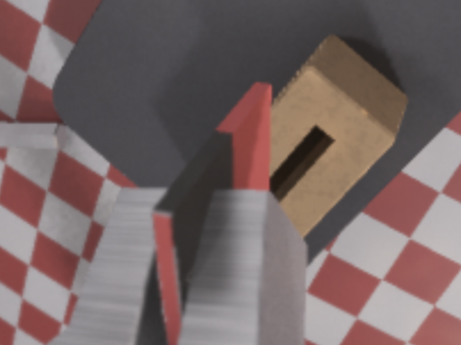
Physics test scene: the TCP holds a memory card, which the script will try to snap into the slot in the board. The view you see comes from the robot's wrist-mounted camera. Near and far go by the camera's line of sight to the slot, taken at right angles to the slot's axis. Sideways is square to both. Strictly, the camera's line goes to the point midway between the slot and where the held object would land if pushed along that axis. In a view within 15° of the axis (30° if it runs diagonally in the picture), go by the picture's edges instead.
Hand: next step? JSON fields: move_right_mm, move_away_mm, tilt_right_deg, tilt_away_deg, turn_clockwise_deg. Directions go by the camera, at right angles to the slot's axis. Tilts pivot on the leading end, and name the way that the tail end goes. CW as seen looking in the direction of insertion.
{"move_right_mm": 3.0, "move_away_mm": 5.3, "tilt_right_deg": 0, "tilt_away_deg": 0, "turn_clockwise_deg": 35}

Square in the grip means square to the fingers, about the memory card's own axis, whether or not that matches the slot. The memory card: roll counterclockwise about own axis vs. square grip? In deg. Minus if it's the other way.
-12
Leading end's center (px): (262, 166)
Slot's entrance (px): (273, 191)
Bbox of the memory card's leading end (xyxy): [256, 81, 271, 242]
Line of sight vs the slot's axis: 34°
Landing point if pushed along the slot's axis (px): (271, 152)
